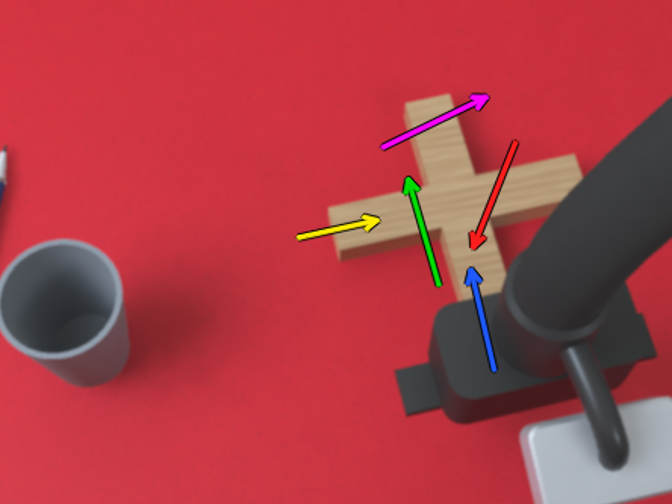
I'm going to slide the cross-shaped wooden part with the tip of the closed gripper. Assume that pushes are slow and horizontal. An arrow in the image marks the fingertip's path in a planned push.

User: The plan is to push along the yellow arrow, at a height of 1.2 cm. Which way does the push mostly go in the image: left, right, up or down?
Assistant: right

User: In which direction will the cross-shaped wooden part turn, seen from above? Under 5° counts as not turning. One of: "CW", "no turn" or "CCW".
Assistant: no turn
